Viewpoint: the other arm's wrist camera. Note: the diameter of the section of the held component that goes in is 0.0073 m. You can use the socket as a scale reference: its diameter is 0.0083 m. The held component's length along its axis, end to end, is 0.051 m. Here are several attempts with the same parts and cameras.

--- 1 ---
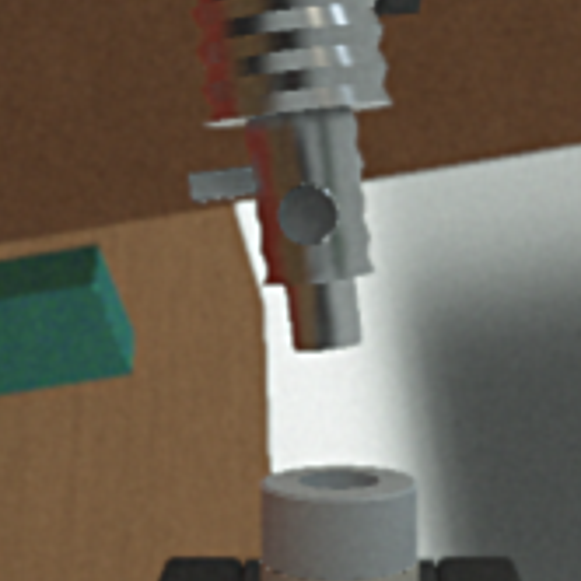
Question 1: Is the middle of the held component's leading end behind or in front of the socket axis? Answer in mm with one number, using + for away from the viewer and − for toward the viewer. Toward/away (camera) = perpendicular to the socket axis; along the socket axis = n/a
0.6
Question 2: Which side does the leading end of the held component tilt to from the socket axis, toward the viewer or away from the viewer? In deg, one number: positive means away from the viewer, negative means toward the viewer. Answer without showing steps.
0
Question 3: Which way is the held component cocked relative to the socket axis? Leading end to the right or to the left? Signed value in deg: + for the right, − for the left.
7
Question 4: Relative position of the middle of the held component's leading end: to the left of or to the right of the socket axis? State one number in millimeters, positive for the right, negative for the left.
-1.2
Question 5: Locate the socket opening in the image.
[339, 480]
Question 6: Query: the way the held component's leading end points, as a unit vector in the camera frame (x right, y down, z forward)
[0.12, 0.99, 0.10]

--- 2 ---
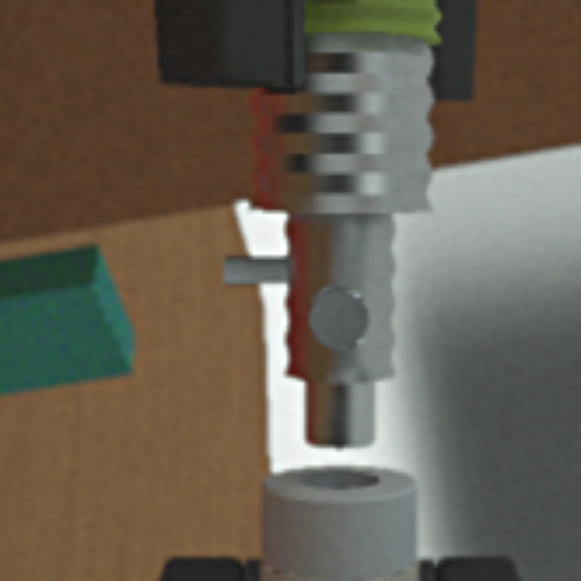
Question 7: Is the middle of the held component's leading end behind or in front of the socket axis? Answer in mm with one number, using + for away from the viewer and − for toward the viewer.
0.0
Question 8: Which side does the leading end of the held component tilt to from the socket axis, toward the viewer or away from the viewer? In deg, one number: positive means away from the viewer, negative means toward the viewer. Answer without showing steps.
0
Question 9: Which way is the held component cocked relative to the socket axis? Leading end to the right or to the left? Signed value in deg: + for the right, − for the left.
0
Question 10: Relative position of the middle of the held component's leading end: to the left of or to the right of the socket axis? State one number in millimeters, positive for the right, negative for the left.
0.0
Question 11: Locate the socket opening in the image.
[339, 480]
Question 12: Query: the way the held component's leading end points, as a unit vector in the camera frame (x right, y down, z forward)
[0.00, 1.00, 0.10]

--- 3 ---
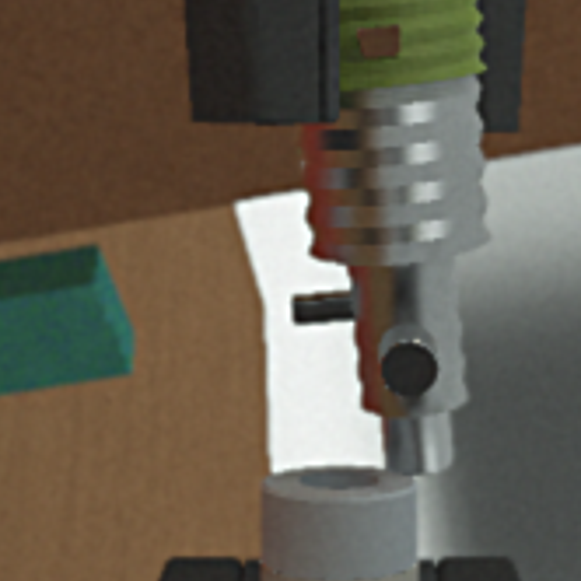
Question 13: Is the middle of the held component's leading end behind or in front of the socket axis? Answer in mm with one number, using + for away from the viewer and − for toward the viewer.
4.7
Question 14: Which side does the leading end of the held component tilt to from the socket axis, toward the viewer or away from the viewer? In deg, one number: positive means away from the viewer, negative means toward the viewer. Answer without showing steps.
9
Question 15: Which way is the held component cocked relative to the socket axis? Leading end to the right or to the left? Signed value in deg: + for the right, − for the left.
5
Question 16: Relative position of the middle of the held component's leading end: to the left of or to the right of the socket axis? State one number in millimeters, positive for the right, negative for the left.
8.1
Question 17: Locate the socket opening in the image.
[339, 480]
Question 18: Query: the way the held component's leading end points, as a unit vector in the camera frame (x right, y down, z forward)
[0.10, 0.96, 0.25]

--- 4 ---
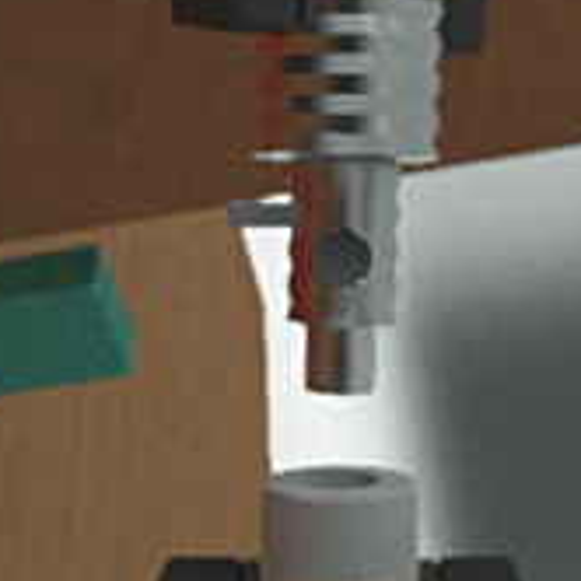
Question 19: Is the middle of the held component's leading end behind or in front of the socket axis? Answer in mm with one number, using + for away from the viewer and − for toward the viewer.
0.0
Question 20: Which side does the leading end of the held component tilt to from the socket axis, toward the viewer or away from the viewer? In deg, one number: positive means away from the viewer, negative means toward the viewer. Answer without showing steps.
-2
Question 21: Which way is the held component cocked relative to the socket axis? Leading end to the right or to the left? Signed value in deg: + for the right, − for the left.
-1
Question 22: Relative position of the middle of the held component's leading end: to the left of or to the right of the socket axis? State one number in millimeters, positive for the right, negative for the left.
-0.1
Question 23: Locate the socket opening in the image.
[339, 480]
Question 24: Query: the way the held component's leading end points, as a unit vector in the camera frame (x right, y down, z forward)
[-0.03, 1.00, 0.07]

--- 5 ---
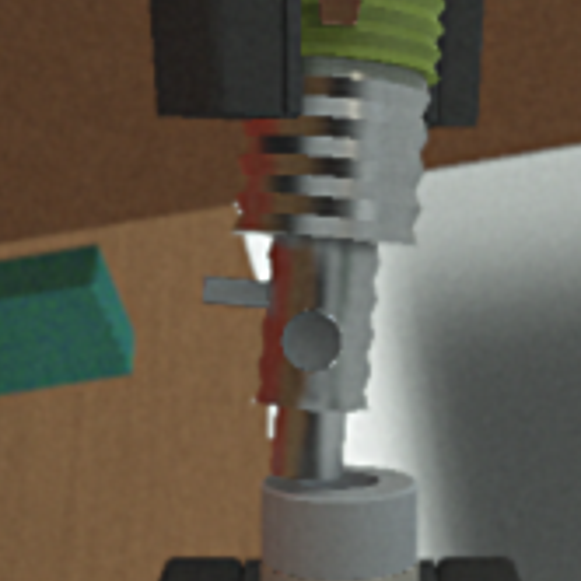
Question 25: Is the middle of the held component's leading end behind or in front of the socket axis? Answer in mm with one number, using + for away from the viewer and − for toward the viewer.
-2.7
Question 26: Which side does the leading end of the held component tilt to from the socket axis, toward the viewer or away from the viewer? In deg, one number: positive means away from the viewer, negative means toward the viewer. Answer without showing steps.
-5
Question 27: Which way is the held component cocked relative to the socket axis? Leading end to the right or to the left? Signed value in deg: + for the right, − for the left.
-5
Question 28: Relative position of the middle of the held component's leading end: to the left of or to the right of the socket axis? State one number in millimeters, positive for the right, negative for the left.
-3.4
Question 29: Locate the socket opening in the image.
[339, 480]
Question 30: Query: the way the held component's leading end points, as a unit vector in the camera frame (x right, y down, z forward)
[-0.08, 1.00, 0.02]

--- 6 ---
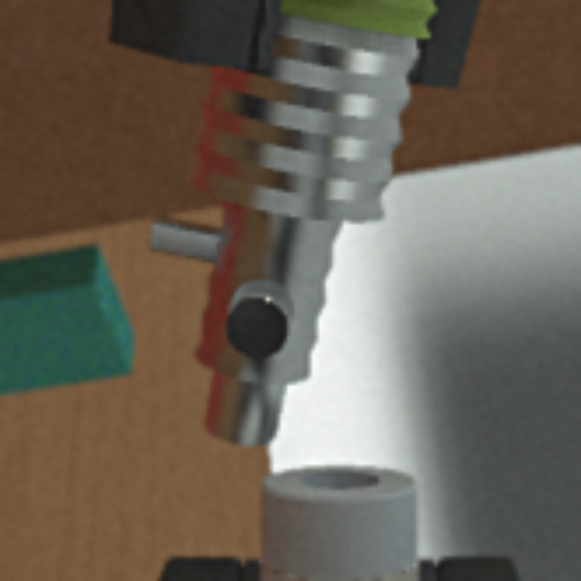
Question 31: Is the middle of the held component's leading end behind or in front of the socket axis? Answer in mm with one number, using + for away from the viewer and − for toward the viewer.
-5.9
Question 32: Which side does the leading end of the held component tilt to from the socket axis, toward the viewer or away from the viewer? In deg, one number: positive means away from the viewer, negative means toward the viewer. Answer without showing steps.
9
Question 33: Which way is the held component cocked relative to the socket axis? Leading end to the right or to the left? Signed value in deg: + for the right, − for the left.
-11
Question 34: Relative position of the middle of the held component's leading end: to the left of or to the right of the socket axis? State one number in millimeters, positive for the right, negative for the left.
-9.8
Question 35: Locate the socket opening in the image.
[339, 480]
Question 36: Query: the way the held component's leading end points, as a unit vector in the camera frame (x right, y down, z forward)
[-0.20, 0.95, 0.25]

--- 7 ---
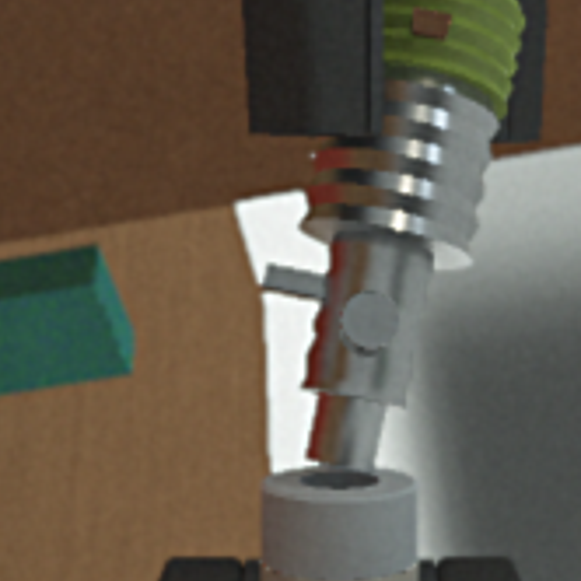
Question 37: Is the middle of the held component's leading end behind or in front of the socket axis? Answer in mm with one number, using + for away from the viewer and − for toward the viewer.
0.1
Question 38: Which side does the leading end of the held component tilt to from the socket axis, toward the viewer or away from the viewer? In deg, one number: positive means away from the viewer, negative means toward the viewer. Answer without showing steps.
-14
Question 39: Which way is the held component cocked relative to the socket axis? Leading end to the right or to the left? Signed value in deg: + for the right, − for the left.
-12
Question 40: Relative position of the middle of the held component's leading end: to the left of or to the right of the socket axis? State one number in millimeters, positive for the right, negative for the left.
-0.1
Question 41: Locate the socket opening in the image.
[339, 480]
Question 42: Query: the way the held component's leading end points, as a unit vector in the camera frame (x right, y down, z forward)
[-0.20, 0.97, -0.15]

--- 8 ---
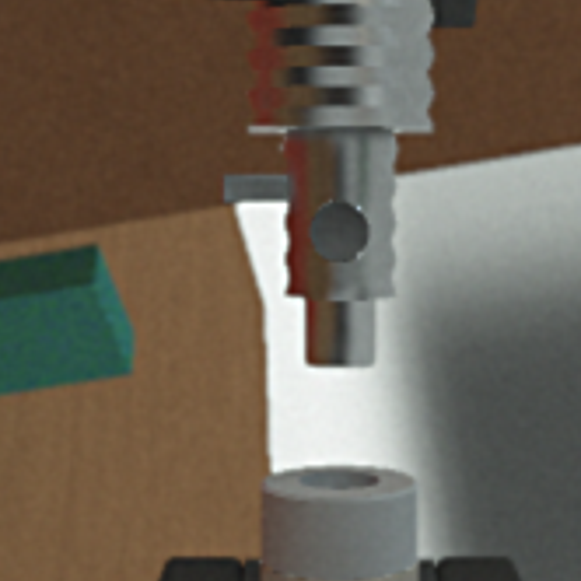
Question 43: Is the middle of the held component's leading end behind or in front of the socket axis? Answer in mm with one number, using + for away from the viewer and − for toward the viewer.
0.0
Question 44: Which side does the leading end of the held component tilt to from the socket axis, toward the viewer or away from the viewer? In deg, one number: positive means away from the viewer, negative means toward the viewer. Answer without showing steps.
0
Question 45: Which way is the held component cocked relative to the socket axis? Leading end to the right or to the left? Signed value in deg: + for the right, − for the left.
0
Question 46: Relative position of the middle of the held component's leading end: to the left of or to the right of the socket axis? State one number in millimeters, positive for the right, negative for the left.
0.0
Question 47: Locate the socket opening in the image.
[339, 480]
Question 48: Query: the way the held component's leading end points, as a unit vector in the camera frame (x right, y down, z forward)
[0.00, 1.00, 0.10]
